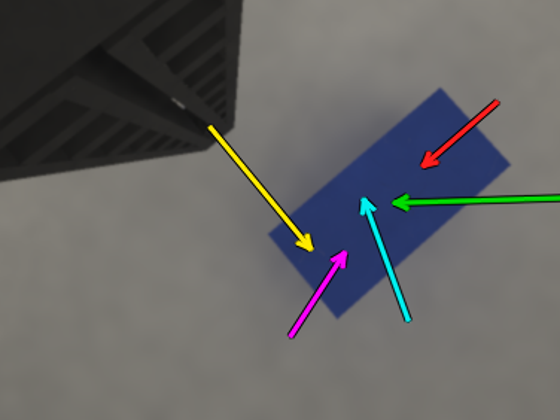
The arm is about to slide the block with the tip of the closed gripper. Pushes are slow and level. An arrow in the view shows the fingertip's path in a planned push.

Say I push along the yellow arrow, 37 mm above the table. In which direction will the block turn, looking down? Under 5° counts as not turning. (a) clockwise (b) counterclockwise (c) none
b
